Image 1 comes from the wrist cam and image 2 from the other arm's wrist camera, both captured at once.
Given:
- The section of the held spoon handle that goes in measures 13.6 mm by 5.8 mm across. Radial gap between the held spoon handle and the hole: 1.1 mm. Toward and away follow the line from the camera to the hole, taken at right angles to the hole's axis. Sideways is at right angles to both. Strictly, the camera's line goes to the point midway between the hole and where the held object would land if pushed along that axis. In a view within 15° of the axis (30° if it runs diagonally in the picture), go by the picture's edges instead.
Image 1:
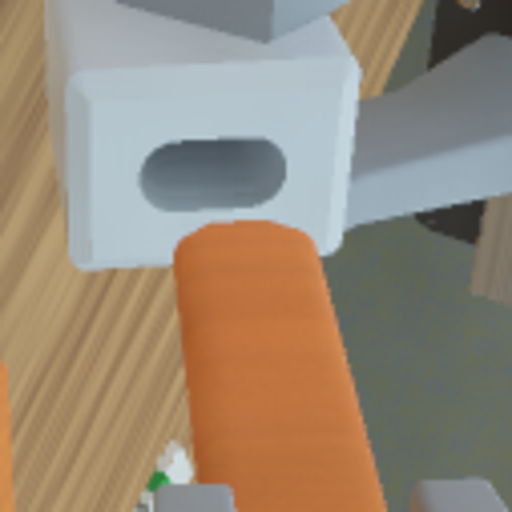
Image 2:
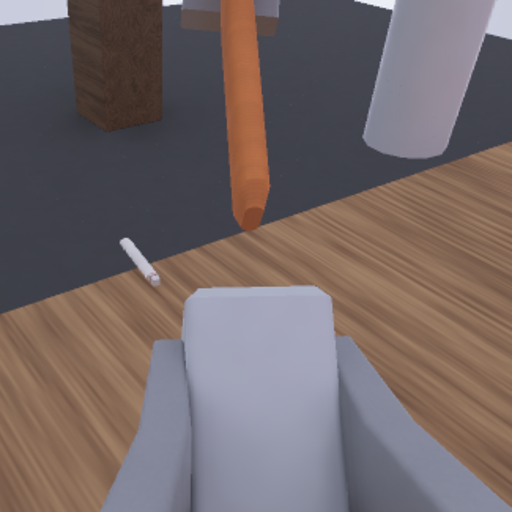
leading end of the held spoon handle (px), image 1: (240, 237)
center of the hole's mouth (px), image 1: (213, 175)
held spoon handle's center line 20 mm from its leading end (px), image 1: (261, 346)
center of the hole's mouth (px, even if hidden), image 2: (246, 312)
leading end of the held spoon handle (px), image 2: (252, 219)
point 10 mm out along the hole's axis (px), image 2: (244, 260)
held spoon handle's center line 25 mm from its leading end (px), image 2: (243, 107)
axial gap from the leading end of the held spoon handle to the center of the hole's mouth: 18.1 mm
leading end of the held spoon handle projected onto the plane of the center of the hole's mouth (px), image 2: (257, 312)
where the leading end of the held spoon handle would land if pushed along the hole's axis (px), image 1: (213, 158)
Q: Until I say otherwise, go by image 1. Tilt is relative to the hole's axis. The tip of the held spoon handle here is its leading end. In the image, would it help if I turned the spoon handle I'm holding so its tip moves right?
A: No
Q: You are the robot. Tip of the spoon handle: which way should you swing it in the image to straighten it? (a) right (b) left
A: b
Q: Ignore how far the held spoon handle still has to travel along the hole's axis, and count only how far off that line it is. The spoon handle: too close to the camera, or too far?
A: Too close
